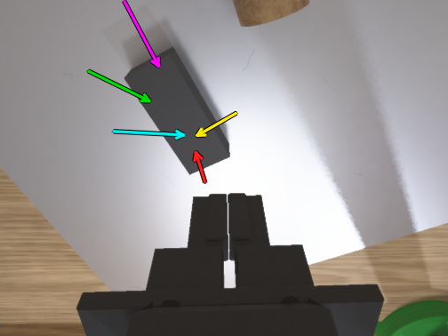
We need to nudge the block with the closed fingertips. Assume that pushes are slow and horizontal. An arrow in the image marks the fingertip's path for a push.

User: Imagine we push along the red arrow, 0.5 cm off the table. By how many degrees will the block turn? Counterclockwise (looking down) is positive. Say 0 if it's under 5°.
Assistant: 0
